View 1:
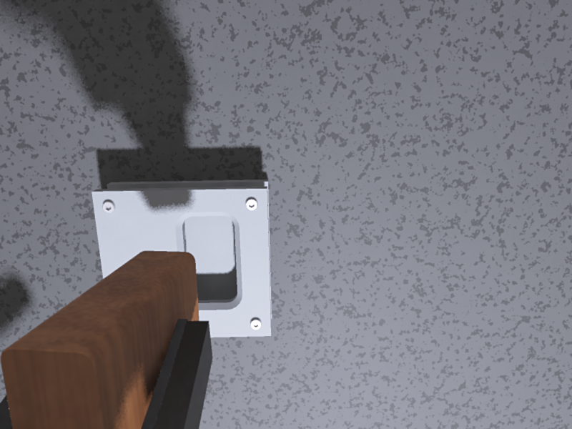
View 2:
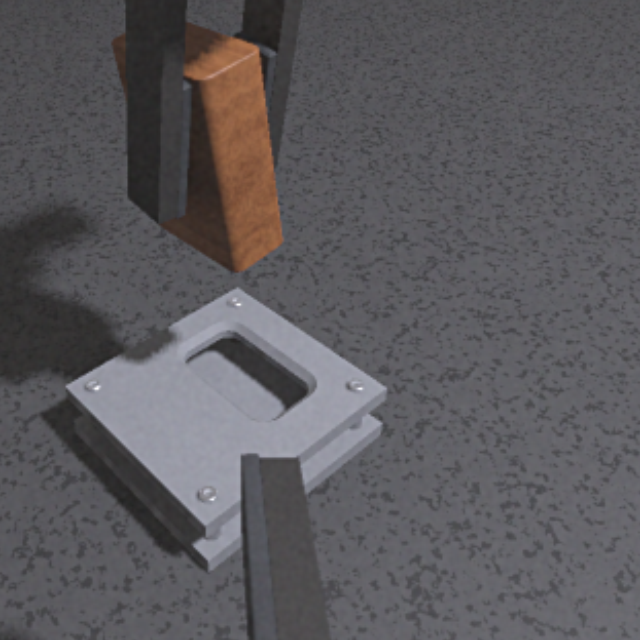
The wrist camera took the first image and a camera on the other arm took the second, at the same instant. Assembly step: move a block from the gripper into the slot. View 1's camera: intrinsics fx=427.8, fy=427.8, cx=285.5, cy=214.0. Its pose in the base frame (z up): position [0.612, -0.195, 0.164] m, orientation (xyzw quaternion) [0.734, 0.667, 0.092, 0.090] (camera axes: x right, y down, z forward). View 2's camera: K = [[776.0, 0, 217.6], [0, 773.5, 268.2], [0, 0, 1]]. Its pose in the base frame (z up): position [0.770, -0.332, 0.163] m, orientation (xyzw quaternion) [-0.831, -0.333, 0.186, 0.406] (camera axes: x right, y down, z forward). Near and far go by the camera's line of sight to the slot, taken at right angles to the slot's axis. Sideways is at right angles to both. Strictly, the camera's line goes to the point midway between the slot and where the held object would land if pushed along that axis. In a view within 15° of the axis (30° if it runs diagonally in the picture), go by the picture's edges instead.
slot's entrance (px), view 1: [209, 262]
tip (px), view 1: [170, 306]
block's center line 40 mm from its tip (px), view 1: [83, 408]
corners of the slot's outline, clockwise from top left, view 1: [180, 218], [233, 217], [237, 304], [187, 305]
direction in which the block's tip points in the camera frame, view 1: [0.11, -0.23, 0.97]
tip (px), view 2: [218, 231]
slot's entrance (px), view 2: [244, 367]
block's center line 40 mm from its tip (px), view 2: [187, 76]
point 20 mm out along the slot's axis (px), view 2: [243, 310]
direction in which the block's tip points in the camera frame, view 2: [0.15, 0.75, 0.65]
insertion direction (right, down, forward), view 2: [0.04, 0.80, 0.60]
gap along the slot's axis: 43.3 mm
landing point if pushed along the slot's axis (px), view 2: [224, 364]
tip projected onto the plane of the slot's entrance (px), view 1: [199, 251]

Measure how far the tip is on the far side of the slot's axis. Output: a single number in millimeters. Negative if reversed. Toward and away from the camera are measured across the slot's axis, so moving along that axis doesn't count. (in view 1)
-2.5

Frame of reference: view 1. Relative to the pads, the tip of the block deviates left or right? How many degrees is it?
right, 7.3 degrees

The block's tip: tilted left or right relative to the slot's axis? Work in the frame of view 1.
right

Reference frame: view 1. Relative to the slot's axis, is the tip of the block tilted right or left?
right

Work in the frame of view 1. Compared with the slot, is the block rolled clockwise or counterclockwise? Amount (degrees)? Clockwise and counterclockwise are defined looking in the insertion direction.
clockwise, 0.3 degrees

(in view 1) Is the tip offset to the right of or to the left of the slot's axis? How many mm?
left, 5.0 mm

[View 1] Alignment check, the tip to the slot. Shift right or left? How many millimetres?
right, 5.0 mm

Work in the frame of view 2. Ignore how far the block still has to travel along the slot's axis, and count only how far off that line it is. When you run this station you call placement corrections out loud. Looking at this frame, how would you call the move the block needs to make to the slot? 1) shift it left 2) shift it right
2
